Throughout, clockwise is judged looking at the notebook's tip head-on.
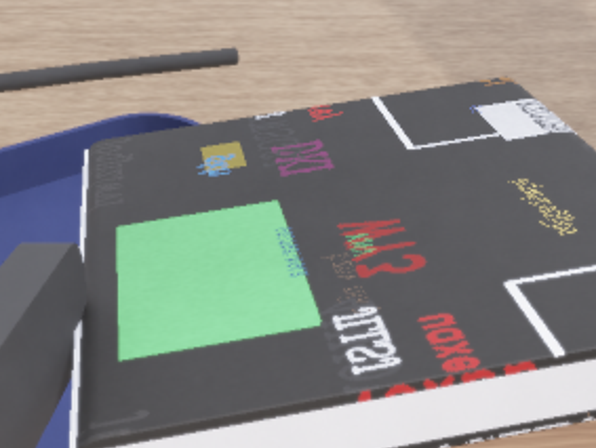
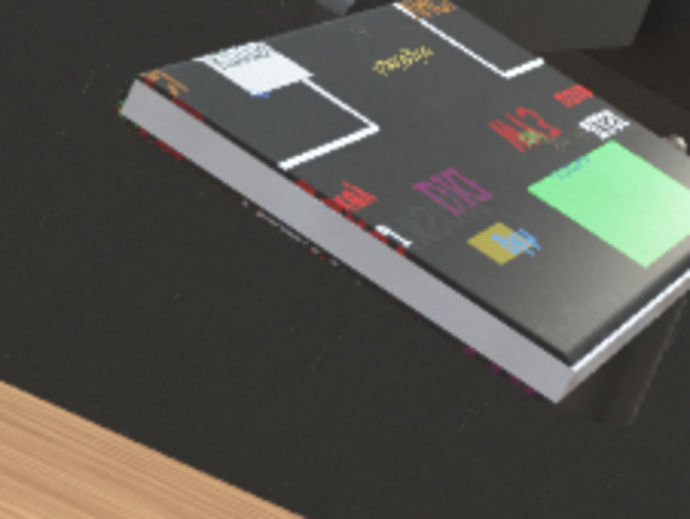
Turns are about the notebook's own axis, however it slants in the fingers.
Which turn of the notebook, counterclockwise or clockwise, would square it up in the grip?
counterclockwise
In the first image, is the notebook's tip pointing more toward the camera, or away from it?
away
